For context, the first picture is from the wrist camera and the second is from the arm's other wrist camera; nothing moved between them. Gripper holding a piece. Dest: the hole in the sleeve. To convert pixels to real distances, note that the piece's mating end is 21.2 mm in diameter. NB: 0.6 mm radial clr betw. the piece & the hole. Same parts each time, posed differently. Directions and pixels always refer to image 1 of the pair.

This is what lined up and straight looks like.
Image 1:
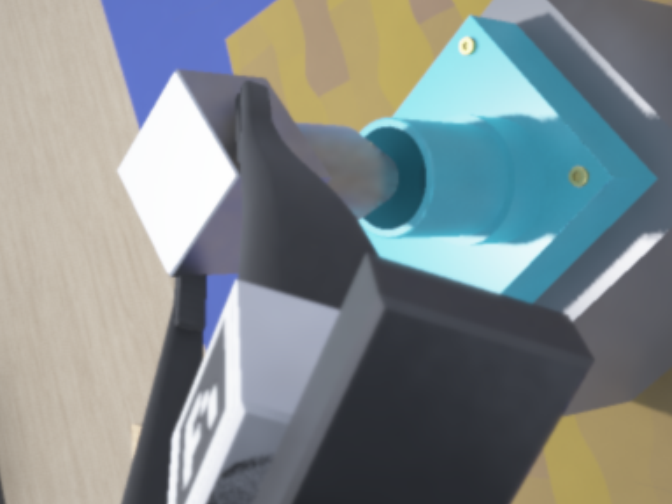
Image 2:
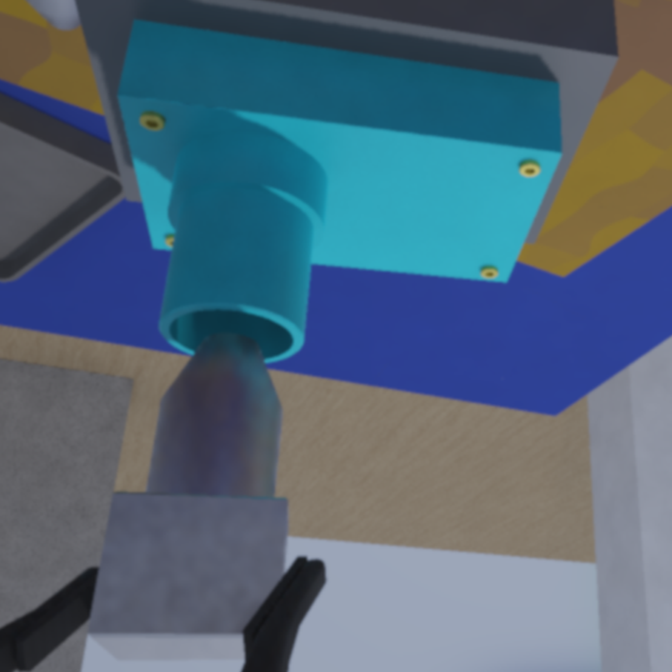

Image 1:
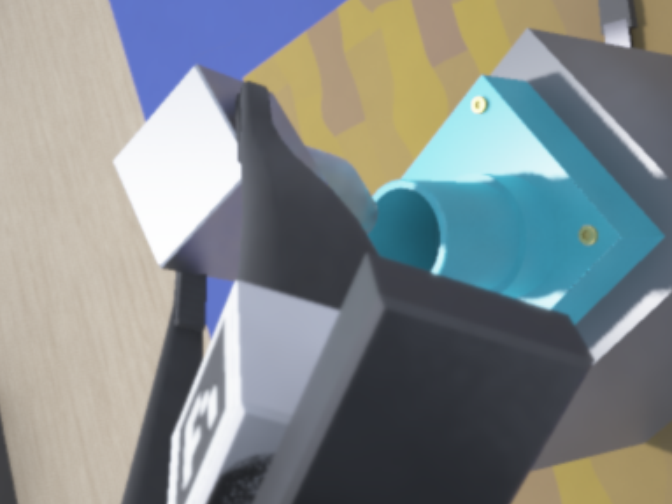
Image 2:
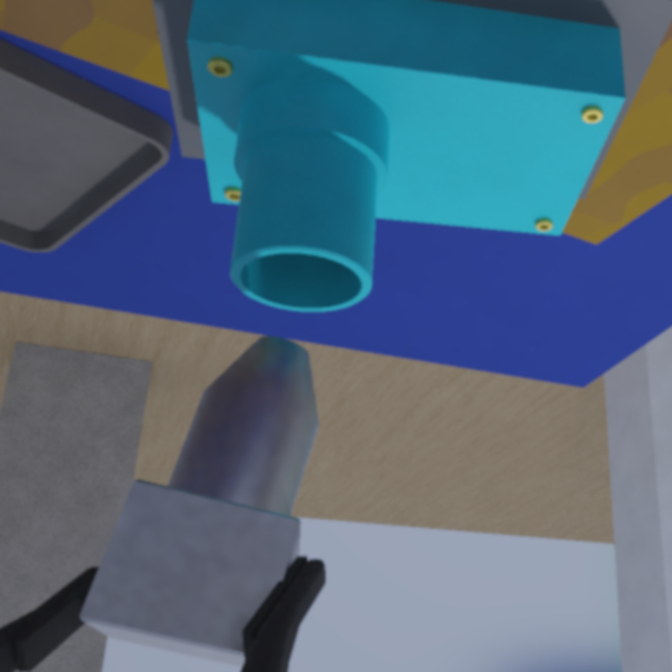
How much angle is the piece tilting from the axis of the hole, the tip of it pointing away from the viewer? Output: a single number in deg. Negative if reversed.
+8.3

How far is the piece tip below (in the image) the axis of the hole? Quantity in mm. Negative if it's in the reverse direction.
-5.0

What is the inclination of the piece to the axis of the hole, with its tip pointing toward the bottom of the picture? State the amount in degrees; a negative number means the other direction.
+9.3

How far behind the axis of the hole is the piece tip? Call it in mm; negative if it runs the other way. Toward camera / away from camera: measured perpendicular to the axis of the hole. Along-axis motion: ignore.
+1.3
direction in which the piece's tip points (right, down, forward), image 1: [0.69, 0.22, 0.69]

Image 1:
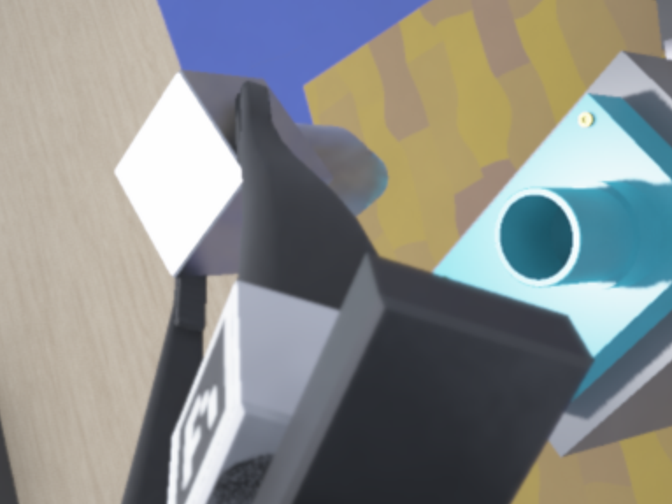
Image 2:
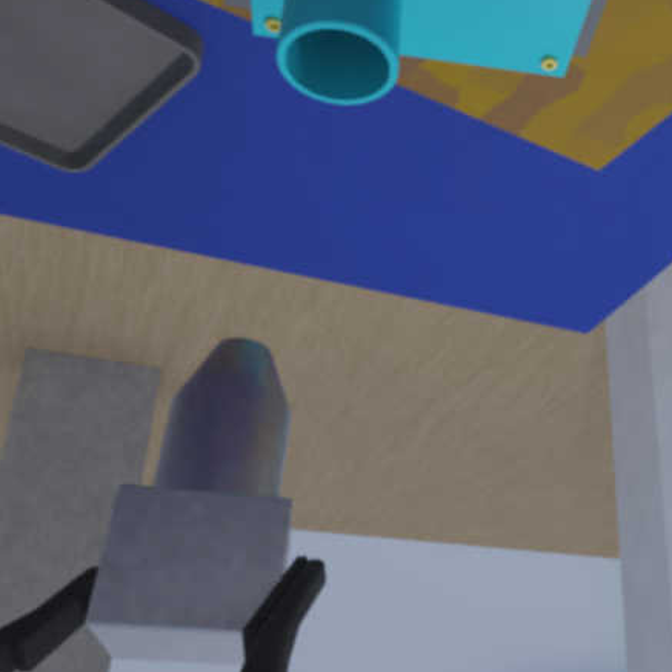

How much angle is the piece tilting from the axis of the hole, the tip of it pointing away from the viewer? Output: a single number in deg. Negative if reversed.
+3.8

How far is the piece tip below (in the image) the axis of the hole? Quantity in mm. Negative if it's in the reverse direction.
-14.4

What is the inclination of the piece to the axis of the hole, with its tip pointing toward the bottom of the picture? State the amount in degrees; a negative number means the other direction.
-0.1

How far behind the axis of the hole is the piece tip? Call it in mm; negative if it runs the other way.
-3.8
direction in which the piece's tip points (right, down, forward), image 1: [0.74, 0.04, 0.67]

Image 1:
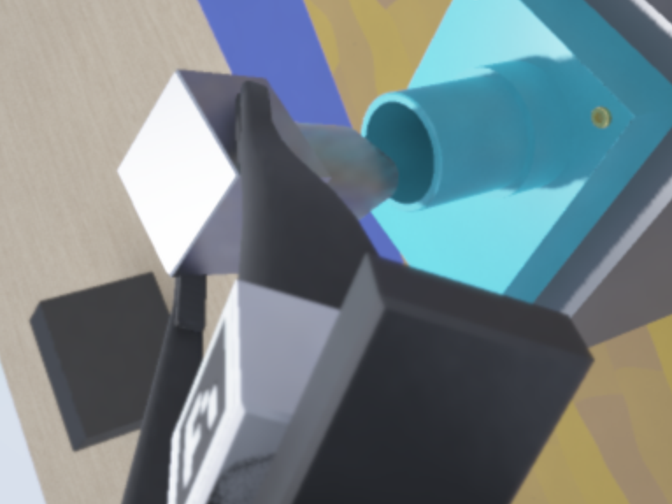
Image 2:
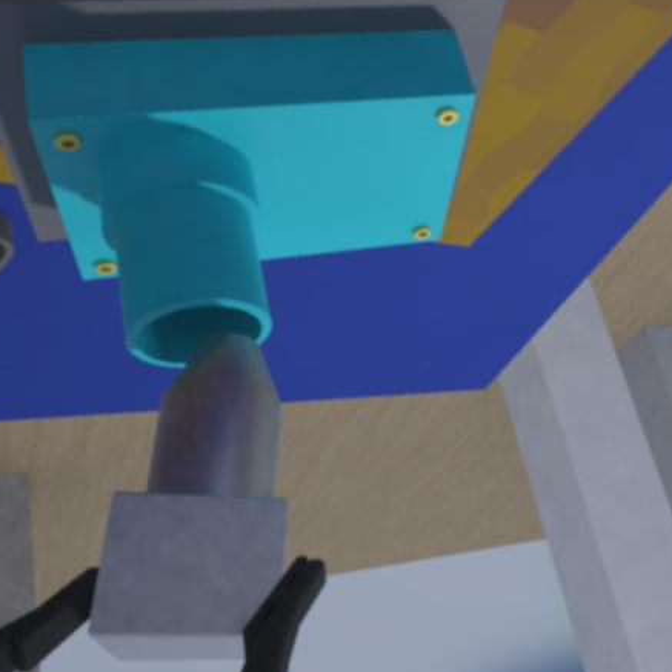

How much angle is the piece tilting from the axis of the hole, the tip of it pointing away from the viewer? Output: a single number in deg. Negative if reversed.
+10.5

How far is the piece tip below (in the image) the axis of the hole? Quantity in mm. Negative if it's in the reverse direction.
+4.3

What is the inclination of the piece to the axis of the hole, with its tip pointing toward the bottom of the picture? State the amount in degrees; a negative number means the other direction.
+10.4

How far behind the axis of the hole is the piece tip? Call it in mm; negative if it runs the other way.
+3.2
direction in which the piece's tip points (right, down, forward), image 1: [0.79, 0.04, 0.61]

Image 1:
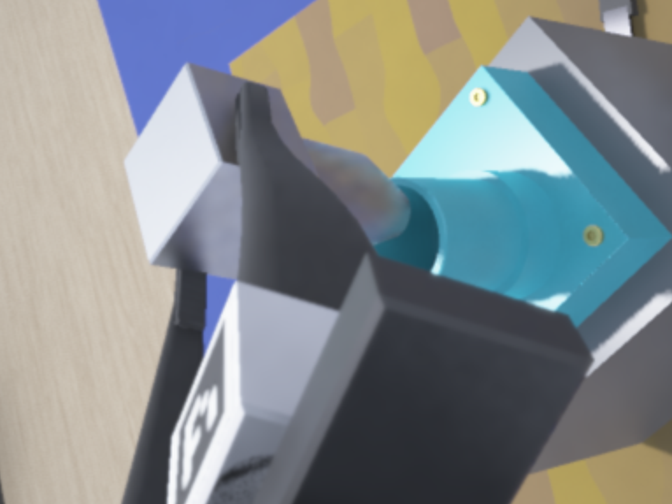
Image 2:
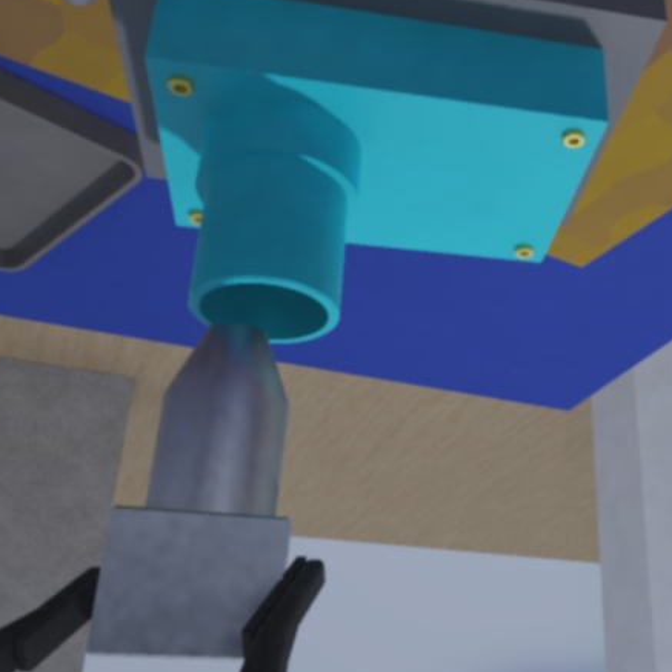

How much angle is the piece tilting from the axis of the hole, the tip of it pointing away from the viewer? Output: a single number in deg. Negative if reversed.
-6.3

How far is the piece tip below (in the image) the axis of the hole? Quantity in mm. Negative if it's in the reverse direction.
-5.0

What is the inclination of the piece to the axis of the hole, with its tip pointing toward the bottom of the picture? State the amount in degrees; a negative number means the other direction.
+10.6

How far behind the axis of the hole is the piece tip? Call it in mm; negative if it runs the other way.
-1.4
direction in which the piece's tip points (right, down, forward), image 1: [0.84, 0.21, 0.50]

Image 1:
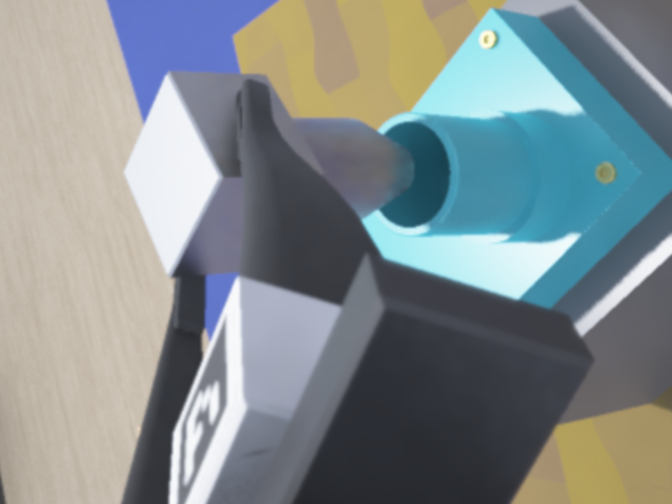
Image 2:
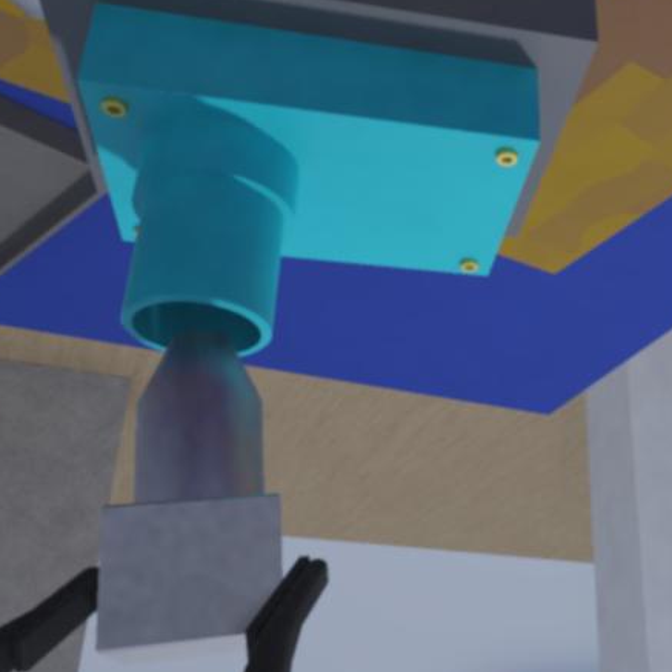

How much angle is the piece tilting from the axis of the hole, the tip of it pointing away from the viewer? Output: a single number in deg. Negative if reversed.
-7.0

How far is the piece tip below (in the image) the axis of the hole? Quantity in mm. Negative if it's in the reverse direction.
-1.1

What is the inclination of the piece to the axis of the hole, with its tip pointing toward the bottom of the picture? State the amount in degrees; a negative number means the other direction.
-2.4

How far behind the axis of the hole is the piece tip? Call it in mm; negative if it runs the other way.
+2.0
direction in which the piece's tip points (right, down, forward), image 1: [0.86, 0.00, 0.51]
